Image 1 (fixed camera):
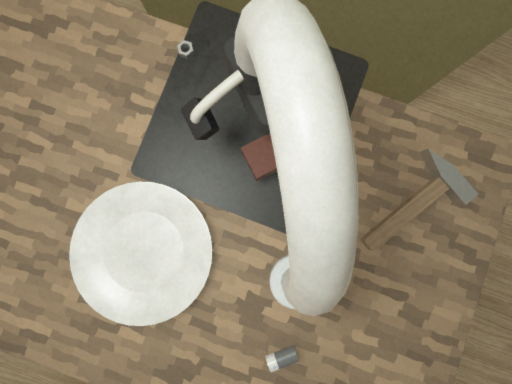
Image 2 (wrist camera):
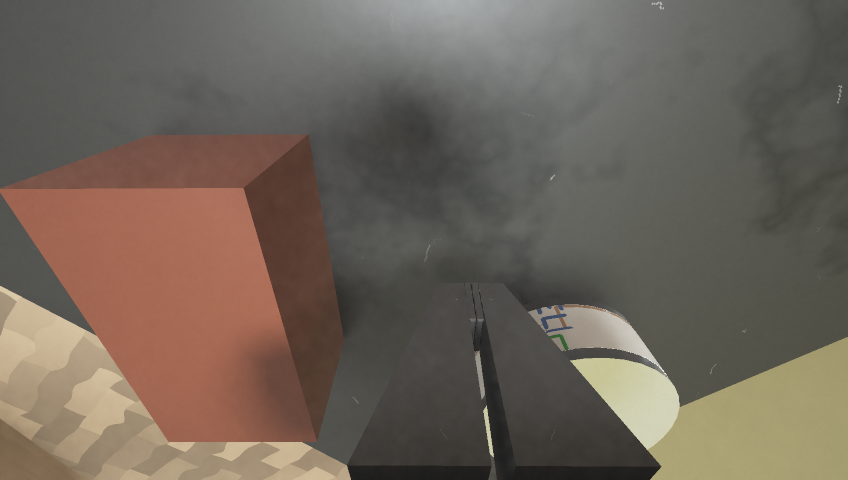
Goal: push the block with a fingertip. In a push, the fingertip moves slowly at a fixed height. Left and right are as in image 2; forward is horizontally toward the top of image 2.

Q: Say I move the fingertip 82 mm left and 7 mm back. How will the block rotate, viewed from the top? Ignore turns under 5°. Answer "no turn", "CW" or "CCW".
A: no turn

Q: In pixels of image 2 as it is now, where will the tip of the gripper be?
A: (226, 313)

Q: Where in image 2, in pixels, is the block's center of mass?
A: (236, 293)

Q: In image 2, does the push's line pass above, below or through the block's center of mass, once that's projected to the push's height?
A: Through it

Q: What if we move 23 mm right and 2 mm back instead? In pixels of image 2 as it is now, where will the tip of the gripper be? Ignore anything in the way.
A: (538, 302)

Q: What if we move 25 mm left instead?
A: (393, 297)

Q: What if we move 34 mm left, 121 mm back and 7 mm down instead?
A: (386, 468)

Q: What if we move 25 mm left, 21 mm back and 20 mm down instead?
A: (399, 305)

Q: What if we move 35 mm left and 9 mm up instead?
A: (359, 315)

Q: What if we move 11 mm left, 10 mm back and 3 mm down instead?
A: (435, 315)

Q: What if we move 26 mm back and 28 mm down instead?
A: (458, 301)

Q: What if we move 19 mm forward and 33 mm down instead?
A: (463, 203)
